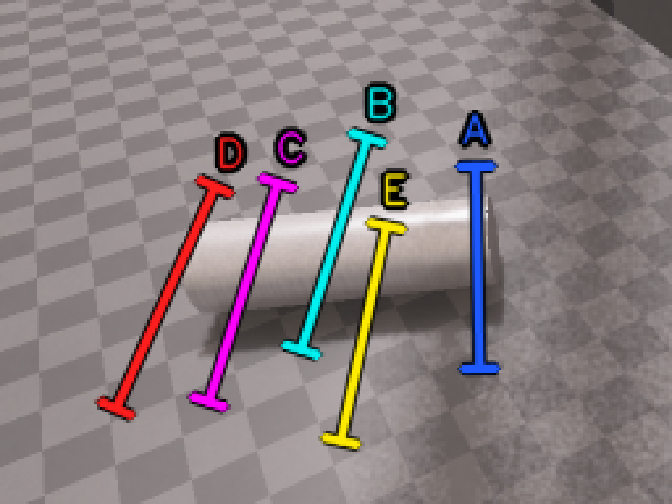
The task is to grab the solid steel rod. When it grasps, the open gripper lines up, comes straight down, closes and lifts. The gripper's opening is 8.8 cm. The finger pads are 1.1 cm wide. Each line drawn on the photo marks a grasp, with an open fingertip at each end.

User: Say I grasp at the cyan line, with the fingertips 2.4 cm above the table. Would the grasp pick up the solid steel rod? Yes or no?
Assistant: No
